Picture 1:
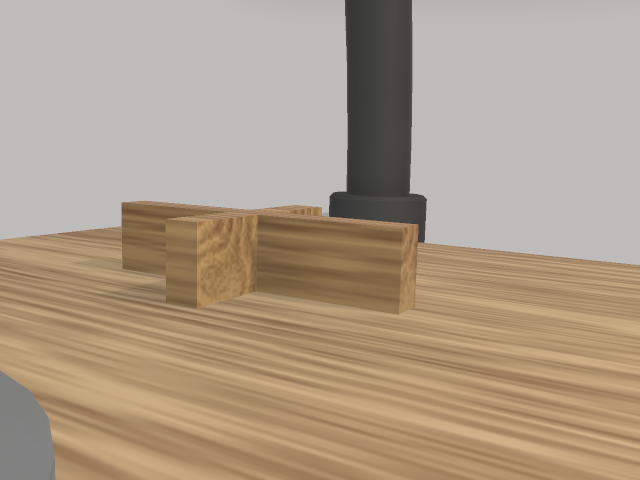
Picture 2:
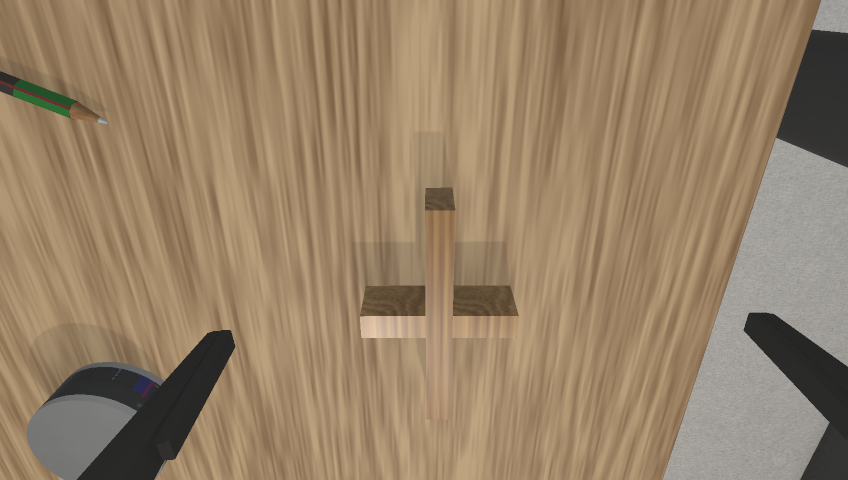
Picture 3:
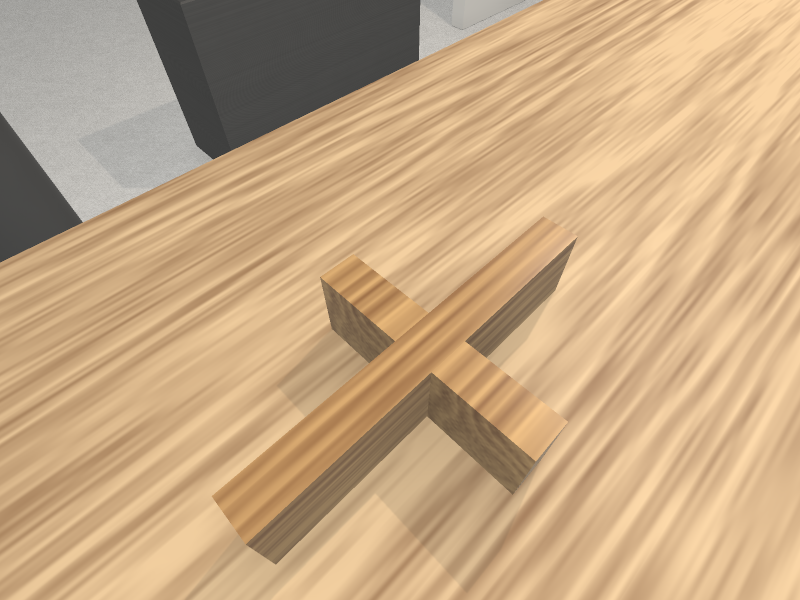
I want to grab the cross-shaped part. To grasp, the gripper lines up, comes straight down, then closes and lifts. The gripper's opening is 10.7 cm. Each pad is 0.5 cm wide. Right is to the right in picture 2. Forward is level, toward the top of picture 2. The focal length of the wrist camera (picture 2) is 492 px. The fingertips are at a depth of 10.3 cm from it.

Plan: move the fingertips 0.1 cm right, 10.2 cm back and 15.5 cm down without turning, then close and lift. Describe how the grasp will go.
It's held firmly, and lifts cleanly.

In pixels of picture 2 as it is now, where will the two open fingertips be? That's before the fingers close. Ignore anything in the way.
(357, 311) and (540, 305)

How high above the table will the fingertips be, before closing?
1.9 cm
